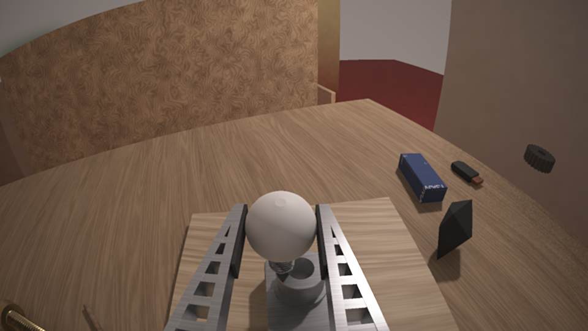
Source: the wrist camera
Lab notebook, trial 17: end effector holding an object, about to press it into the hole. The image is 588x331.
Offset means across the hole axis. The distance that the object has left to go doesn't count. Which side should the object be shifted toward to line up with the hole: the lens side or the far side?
the lens side
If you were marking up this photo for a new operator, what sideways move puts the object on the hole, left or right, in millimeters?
Right, 9 mm
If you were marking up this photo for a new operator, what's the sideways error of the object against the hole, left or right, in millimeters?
Left, 9 mm
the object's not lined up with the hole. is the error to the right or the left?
to the left
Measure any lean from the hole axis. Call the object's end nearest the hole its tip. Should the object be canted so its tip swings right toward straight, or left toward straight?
Right
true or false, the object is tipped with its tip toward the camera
false
